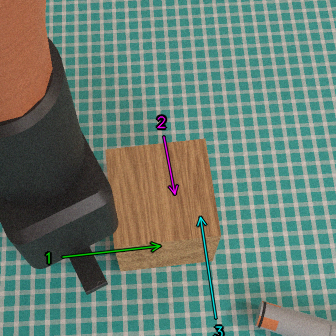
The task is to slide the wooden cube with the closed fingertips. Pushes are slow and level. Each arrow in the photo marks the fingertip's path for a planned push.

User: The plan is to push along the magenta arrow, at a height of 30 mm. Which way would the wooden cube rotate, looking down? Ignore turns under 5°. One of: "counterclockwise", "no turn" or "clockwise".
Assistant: clockwise
